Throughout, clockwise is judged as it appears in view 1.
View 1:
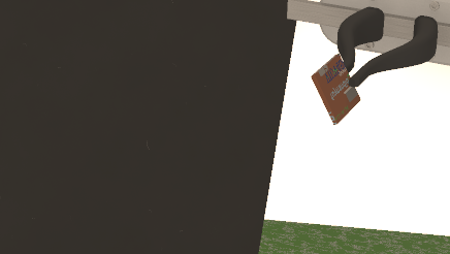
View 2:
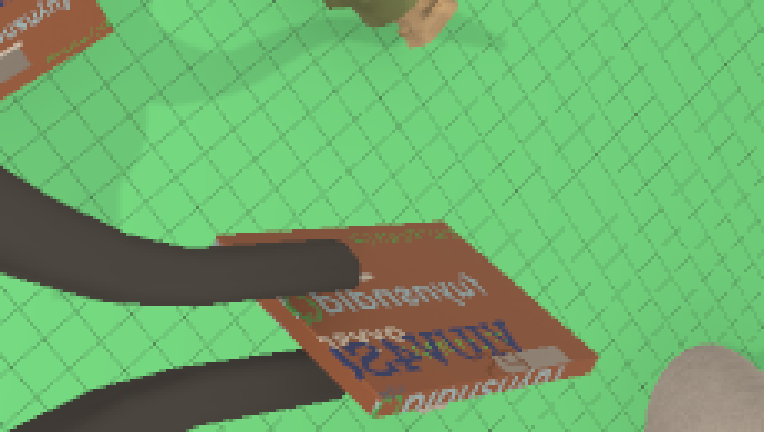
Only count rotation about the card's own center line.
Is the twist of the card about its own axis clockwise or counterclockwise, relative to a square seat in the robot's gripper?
counterclockwise
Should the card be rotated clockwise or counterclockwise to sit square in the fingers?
clockwise
